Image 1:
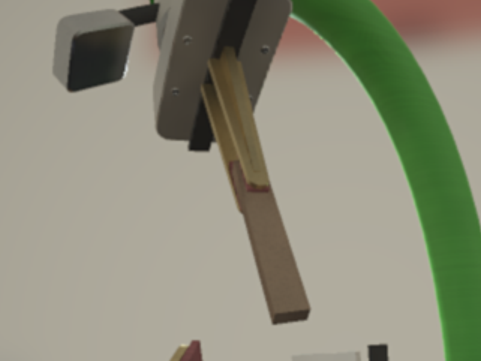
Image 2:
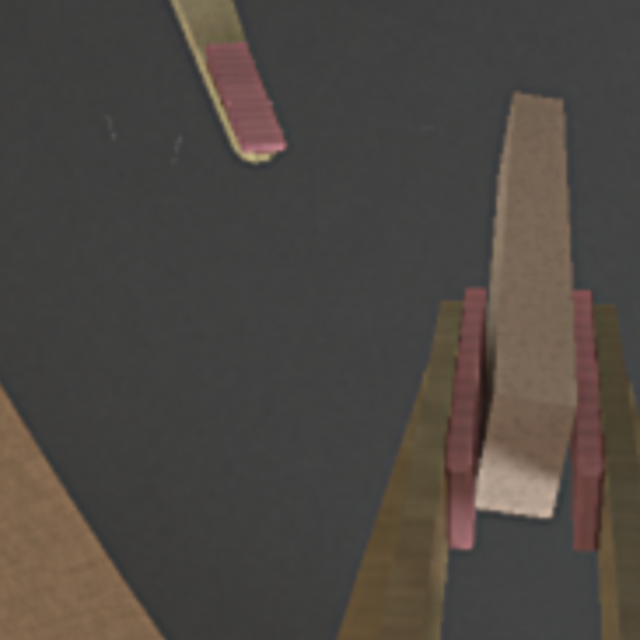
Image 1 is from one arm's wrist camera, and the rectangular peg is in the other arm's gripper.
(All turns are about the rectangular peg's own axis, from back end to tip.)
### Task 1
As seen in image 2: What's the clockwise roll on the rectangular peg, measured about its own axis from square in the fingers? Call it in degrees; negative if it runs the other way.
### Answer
8.8
